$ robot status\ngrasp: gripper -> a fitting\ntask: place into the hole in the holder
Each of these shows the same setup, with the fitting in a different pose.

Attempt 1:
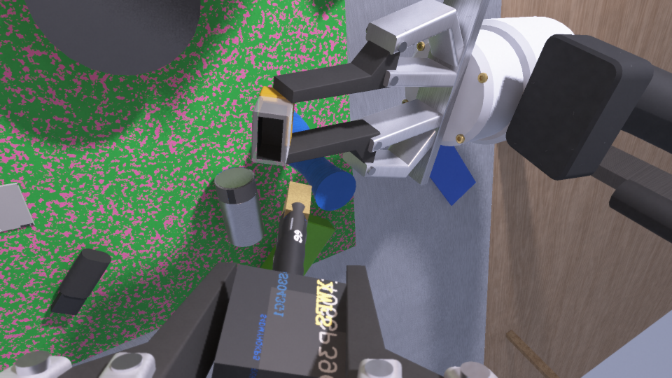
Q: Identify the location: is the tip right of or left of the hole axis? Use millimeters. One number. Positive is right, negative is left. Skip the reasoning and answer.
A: +14.0
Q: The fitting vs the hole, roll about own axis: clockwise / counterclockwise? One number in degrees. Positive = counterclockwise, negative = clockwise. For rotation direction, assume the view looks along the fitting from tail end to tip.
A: -7
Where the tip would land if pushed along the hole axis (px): (303, 157)
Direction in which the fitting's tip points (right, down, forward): [0.00, -0.61, 0.79]

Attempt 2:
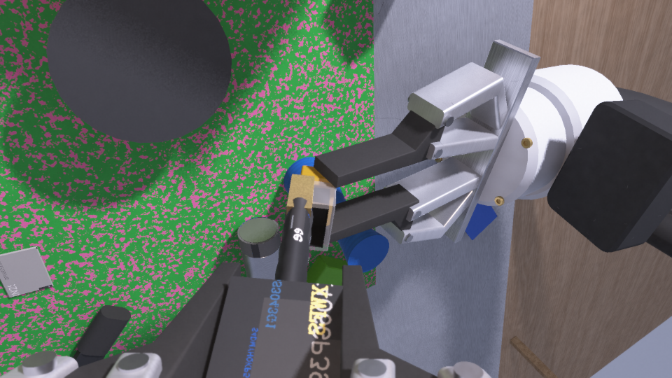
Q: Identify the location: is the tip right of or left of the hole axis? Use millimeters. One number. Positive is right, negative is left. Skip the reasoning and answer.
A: -5.0
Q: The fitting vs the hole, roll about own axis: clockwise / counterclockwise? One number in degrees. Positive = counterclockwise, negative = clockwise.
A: +2
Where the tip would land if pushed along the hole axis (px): (302, 190)
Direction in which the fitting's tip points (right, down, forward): [0.03, -0.69, 0.72]

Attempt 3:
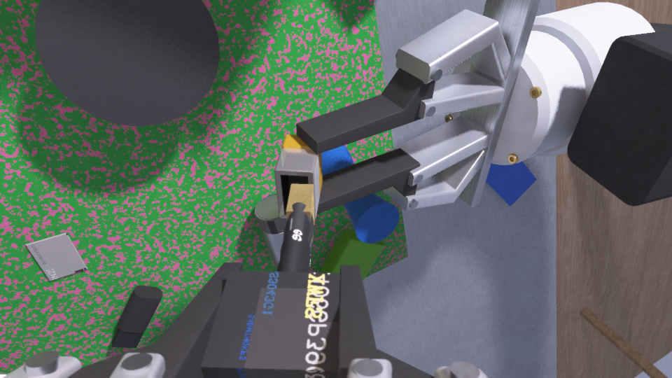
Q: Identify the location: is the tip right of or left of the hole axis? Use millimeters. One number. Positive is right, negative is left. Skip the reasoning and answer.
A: +3.1
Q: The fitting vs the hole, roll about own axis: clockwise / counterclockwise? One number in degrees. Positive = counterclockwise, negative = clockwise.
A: 0
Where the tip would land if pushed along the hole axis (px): (305, 193)
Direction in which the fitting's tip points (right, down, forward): [0.02, -0.60, 0.80]

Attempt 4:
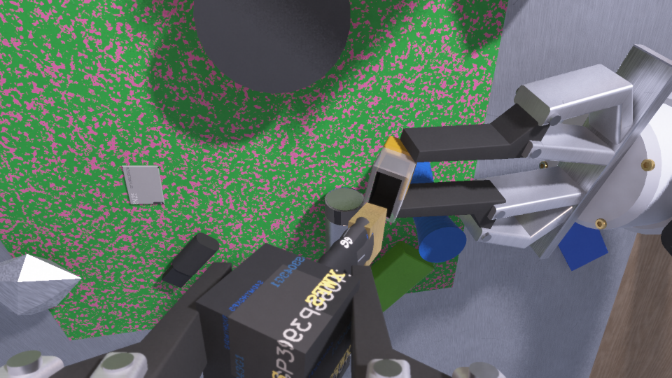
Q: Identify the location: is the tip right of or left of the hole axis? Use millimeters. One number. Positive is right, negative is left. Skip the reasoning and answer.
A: +1.7
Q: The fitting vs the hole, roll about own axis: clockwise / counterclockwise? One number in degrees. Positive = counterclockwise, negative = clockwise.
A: +9
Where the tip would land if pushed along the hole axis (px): (386, 200)
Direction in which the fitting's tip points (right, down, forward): [0.45, -0.40, 0.80]
